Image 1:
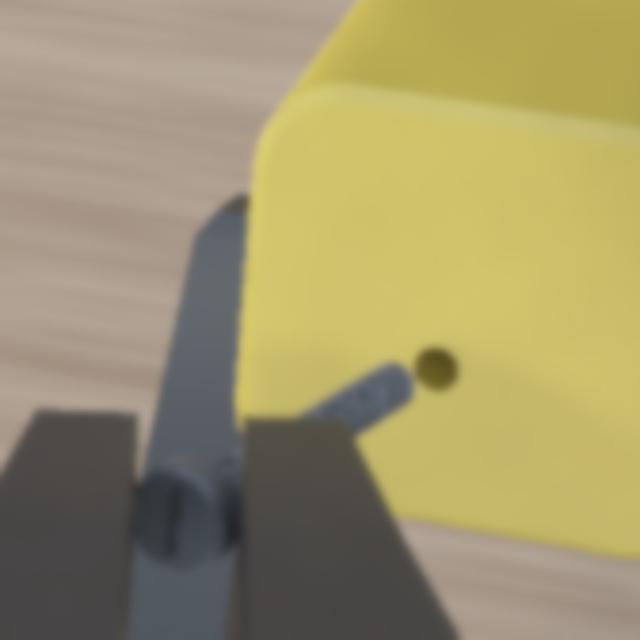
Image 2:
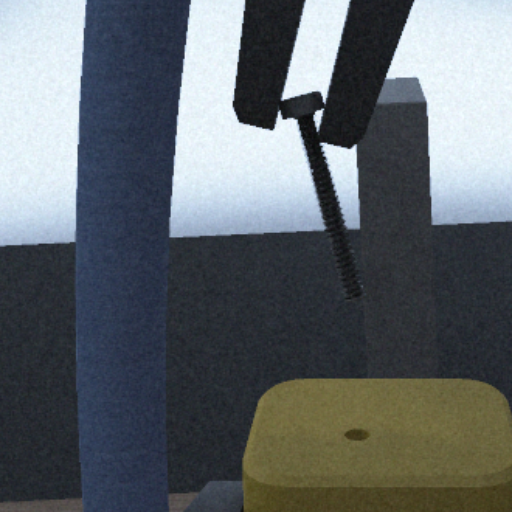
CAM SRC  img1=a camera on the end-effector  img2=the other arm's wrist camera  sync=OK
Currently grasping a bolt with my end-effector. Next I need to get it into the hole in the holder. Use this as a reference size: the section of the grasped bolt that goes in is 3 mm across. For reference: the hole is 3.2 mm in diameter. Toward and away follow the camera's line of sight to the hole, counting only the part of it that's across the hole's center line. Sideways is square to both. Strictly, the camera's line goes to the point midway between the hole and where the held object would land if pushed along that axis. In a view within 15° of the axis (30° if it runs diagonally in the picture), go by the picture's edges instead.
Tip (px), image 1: (395, 383)
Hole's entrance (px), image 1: (436, 369)
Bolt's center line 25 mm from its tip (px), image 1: (194, 509)
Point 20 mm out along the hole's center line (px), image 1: (380, 503)
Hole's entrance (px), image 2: (357, 434)
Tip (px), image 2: (355, 298)
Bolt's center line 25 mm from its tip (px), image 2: (303, 112)
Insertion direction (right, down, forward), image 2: [0.00, 0.99, 0.16]
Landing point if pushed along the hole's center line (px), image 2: (355, 414)
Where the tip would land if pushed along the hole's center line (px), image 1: (438, 287)
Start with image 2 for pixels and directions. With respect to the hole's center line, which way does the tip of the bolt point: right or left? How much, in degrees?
Right, 15°
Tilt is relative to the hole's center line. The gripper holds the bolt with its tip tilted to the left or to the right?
The tip is tilted to the right.
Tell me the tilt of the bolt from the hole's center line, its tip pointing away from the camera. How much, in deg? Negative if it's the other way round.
-6
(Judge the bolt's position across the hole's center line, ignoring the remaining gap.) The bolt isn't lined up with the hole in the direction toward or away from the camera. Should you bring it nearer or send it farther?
Nearer
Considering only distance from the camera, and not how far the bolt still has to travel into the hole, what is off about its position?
It is too far from the camera
